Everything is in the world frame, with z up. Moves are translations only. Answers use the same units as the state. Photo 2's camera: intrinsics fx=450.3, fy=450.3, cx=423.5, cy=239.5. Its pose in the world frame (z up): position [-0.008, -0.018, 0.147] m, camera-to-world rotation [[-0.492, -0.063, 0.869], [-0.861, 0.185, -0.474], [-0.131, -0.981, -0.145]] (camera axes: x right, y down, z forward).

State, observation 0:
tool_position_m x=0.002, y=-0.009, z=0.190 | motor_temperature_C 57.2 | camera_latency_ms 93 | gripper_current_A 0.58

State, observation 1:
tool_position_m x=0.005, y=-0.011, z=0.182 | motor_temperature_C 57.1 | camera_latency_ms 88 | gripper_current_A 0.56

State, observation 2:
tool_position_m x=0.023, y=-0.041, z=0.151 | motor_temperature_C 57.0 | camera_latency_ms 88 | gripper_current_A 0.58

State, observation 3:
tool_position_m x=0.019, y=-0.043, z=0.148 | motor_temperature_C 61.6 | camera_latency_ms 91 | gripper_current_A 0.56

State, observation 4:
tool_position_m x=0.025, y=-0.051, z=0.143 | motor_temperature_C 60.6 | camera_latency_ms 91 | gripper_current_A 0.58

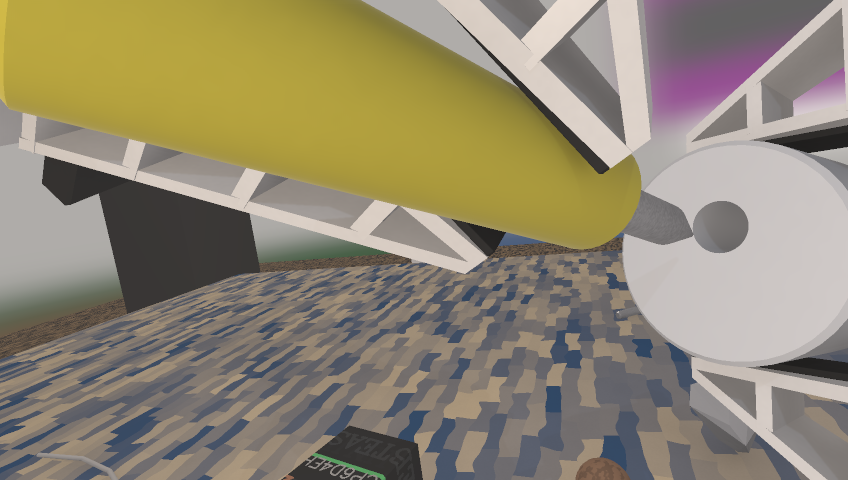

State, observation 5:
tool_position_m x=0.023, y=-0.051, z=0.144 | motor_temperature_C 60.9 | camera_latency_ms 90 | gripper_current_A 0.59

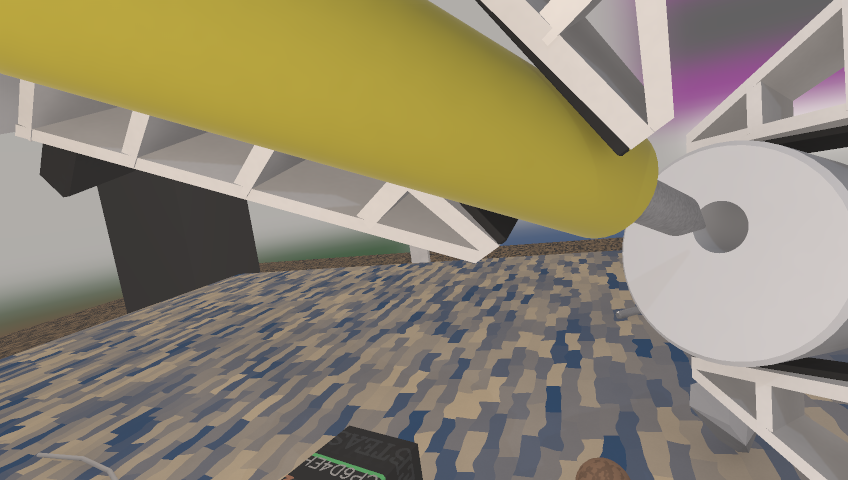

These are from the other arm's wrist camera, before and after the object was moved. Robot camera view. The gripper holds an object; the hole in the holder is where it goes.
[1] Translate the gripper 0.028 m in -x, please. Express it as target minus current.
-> x=-0.028, y=0.000, z=0.000
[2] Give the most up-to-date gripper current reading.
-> 0.59 A
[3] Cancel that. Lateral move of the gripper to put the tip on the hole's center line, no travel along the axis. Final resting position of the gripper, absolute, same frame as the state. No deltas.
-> x=0.023, y=-0.051, z=0.144
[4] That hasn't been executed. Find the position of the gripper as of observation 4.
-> x=0.025, y=-0.051, z=0.143
